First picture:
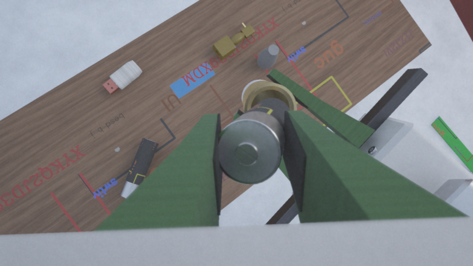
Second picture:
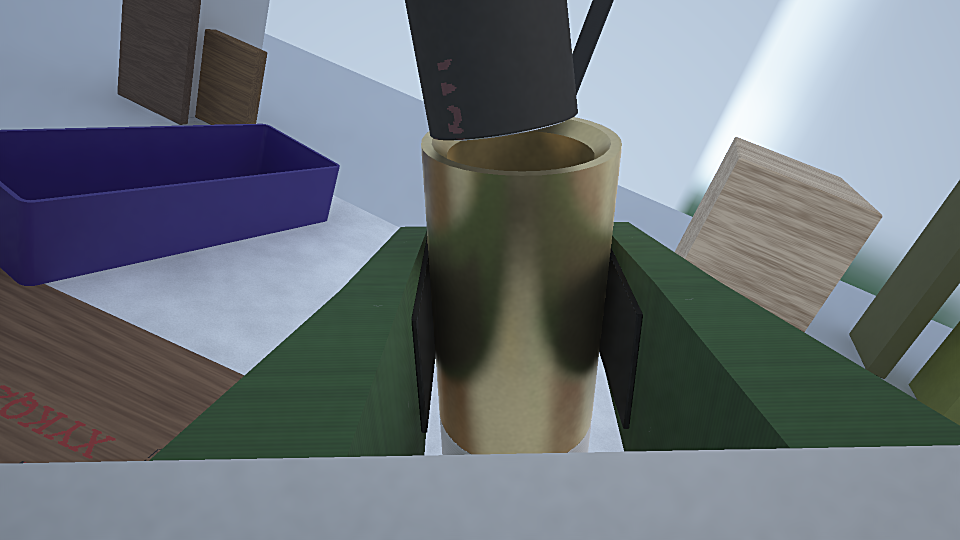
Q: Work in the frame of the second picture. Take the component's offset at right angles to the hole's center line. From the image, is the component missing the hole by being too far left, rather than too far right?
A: Yes
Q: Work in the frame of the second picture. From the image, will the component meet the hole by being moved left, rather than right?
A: No
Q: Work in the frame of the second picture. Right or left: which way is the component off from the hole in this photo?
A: It's off to the left.
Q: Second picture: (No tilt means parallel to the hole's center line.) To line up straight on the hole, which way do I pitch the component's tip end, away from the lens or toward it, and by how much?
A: Away from the lens, 9°
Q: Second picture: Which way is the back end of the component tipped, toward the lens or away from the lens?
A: Away from the lens
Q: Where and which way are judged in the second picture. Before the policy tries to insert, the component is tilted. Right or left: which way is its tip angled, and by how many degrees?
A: Right, 9 degrees
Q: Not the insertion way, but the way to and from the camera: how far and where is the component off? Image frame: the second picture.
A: 2.4 mm too close to the camera
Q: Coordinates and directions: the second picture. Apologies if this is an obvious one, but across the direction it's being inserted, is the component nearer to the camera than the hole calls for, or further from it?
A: nearer
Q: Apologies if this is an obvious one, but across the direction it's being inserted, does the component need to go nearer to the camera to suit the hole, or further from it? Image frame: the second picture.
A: further
